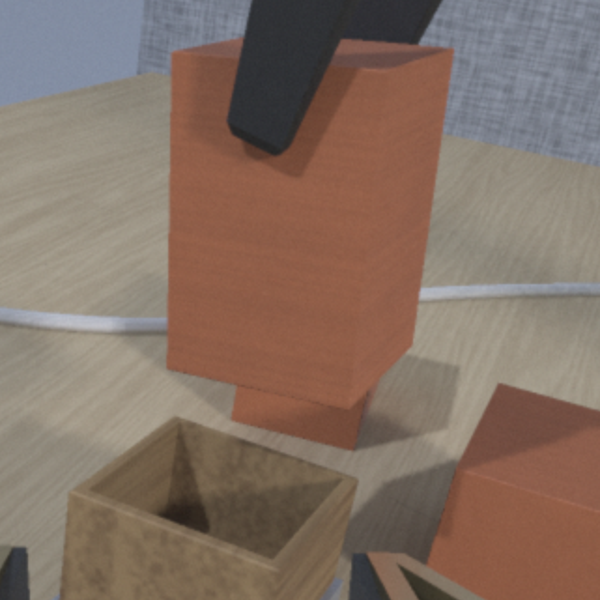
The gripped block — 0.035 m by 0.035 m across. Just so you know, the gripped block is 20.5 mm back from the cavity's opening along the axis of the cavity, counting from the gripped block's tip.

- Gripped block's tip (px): [293, 358]
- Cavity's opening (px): [221, 483]
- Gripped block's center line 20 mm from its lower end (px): [302, 251]
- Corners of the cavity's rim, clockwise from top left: [87, 489], [179, 421], [343, 478], [272, 559]
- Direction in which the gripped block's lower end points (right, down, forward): [-0.02, 0.85, 0.52]
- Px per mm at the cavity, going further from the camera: 2.6
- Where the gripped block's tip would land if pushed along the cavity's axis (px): [273, 455]
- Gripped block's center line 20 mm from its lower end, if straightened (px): [314, 253]
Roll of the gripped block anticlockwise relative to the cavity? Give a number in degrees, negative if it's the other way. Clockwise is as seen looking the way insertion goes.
-1
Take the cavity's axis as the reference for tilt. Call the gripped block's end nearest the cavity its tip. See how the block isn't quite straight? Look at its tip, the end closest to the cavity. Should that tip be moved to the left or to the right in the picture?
Left
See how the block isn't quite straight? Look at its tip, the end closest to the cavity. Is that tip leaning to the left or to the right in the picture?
Right
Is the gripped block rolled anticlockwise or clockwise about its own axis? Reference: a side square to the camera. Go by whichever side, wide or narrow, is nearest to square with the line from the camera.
Clockwise
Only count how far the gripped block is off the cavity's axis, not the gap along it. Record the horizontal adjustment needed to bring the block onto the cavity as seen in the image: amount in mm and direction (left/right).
9 mm left
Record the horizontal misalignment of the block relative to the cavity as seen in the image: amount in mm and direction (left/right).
9 mm right
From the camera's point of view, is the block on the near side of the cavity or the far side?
The far side.
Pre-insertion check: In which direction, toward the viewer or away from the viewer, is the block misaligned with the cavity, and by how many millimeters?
Away from the viewer, 16 mm
